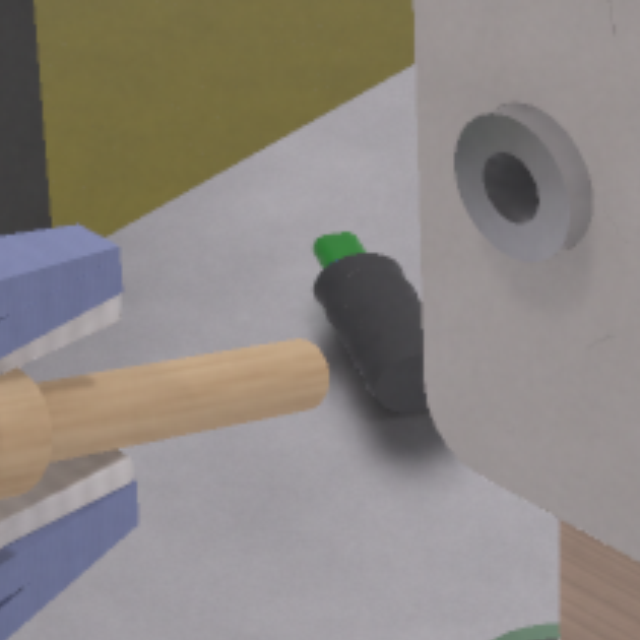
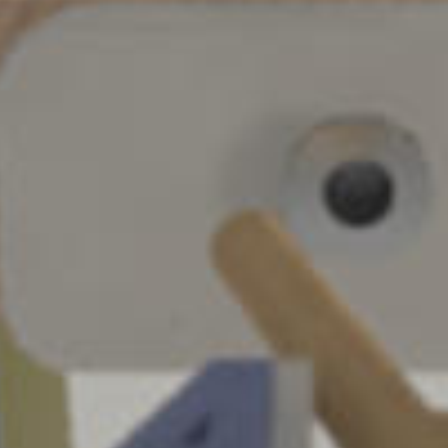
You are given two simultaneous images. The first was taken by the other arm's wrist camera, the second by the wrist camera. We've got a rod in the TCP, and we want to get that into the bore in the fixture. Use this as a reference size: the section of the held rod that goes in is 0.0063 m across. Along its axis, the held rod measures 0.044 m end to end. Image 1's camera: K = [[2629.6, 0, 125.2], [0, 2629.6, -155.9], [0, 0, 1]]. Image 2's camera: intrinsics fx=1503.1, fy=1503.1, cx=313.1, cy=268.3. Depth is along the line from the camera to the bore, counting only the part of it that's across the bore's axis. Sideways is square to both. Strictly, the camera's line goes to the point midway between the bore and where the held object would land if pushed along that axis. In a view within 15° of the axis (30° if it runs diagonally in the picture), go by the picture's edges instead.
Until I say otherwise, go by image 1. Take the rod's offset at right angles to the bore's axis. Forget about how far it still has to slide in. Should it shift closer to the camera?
Yes
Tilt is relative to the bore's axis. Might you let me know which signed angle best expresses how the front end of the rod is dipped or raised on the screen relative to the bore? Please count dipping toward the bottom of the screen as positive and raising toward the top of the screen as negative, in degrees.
+10.0°
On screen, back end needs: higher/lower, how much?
Lower, 10.0°
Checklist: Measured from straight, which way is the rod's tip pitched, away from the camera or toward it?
The tip is pitched 17.6° away from the camera.
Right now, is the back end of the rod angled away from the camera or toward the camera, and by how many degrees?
Toward the camera, 17.6 degrees
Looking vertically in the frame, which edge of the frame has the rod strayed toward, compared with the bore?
The bottom edge
